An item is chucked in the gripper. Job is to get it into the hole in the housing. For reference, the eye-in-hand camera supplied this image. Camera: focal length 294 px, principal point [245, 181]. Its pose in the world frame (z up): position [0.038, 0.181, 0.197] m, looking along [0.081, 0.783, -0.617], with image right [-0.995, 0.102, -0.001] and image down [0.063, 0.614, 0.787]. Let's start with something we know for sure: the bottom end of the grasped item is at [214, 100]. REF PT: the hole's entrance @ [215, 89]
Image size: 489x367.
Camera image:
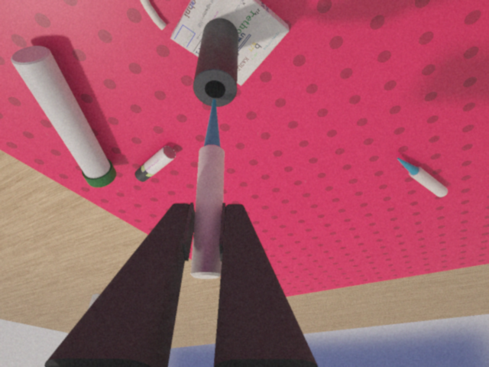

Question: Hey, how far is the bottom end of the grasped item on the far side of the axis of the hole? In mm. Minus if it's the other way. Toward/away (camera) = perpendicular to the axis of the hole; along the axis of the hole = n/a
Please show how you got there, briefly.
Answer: Tip at [214, 100], hole at [215, 89]
Gap along the axis ≈ 2.0 mm
Pushed straight in, it lands at [214, 97]
Its miss has a component of 8.3 px further from the camera
Scale that way ≈ 1.61 px/mm
Offset = 8.3 / 1.61 = 5.2 mm
So: 5.2
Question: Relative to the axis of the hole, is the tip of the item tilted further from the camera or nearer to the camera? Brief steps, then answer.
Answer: If it were straight, the item would be seen about 37° from end-on
It's seen about 49° from end-on
Its back end leans 49 - 37 = 12° further from the camera, so its tip points nearer to the camera
So: nearer
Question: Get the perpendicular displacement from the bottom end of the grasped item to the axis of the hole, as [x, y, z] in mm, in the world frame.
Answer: [-1.2, -5.0, 0.0]
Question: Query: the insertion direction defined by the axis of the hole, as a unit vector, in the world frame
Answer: [0.00, 0.00, -1.00]
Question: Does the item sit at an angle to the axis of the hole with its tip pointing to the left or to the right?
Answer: left
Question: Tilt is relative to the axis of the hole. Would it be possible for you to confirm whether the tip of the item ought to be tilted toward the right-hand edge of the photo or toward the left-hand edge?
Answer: It ought to be tilted toward the right-hand edge.
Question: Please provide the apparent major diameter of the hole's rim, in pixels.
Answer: 21 px
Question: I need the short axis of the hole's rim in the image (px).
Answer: 18 px
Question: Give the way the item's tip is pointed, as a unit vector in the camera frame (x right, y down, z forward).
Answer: [-0.01, -0.90, 0.43]
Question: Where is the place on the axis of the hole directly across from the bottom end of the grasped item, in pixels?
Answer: [214, 91]
